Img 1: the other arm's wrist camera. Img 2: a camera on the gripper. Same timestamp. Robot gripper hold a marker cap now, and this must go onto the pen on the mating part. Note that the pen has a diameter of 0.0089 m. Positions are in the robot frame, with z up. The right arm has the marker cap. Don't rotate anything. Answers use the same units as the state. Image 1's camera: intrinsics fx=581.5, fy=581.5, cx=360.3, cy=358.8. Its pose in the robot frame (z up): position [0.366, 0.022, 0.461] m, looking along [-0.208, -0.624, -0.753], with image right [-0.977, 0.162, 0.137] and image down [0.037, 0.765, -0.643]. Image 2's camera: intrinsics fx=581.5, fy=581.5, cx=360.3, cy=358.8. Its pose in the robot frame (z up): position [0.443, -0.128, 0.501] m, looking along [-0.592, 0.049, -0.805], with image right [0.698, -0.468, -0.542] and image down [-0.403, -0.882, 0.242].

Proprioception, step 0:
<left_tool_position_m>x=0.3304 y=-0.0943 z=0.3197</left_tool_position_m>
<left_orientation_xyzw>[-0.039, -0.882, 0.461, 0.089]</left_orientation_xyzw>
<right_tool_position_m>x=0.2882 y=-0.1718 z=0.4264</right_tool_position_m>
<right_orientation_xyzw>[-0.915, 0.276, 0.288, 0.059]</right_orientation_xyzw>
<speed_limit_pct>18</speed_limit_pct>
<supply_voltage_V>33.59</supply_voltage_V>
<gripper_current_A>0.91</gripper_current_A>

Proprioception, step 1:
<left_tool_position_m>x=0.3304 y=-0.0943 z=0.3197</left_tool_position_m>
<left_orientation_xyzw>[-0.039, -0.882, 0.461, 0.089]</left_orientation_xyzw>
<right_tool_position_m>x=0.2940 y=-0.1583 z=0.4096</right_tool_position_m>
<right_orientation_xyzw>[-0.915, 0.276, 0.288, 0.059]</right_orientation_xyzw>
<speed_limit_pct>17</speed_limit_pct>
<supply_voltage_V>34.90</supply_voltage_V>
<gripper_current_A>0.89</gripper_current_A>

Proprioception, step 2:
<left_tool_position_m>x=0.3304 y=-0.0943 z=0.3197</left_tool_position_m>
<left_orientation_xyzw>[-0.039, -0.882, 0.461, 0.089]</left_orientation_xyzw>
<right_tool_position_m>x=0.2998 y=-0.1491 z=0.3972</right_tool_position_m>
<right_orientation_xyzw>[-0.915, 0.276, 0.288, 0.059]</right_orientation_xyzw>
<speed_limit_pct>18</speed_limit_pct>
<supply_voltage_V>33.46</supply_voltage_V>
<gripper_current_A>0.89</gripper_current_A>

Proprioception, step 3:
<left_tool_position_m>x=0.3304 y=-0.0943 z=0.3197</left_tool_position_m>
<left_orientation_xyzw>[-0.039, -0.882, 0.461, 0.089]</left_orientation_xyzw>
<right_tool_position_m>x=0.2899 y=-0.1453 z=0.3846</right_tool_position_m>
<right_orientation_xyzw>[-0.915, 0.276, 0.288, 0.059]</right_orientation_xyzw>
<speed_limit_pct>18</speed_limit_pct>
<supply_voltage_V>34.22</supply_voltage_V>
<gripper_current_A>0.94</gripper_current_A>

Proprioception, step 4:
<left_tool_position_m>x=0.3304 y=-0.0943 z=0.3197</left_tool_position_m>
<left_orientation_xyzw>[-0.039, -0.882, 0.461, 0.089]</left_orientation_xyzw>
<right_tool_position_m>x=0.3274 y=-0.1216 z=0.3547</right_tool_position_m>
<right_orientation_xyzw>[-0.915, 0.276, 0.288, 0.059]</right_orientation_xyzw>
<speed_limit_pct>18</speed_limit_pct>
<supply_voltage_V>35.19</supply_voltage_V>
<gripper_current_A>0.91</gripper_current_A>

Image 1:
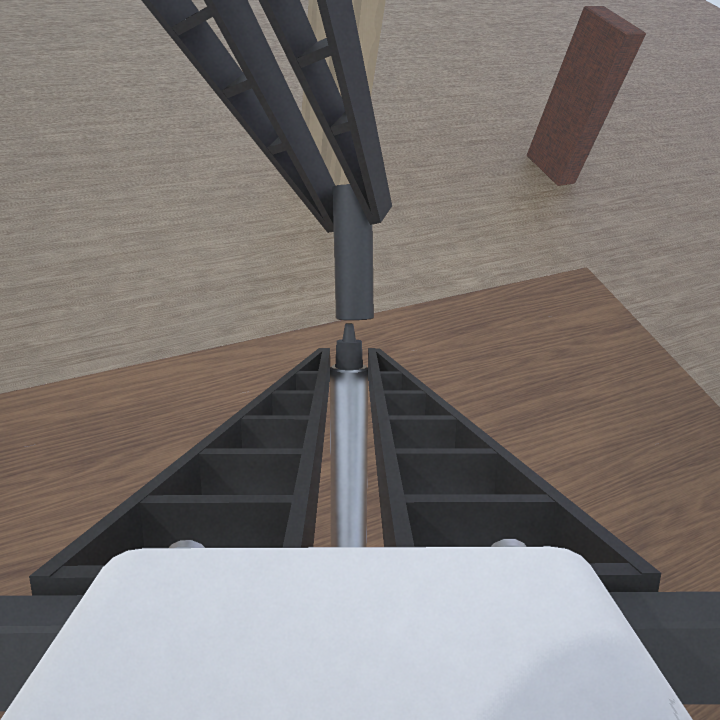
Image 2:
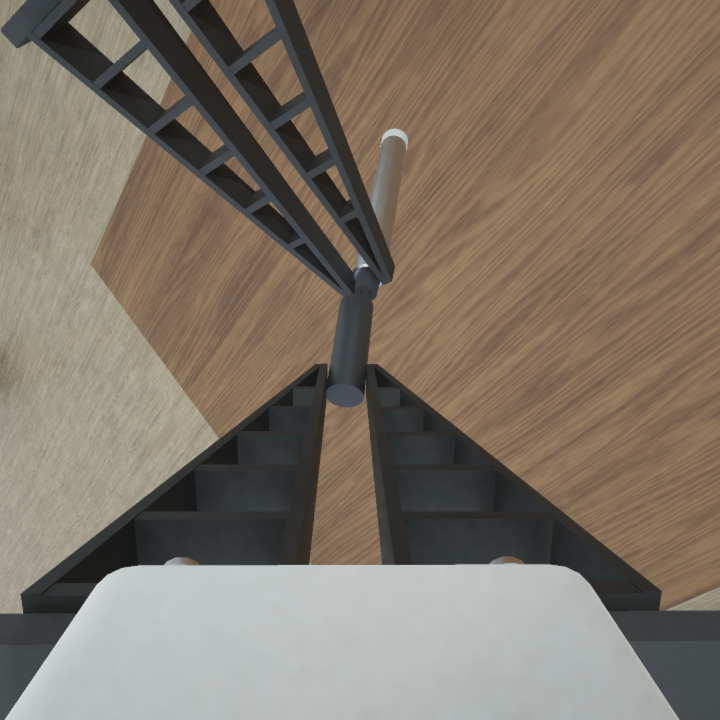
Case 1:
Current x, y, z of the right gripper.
x=0.3274 y=-0.1216 z=0.3547
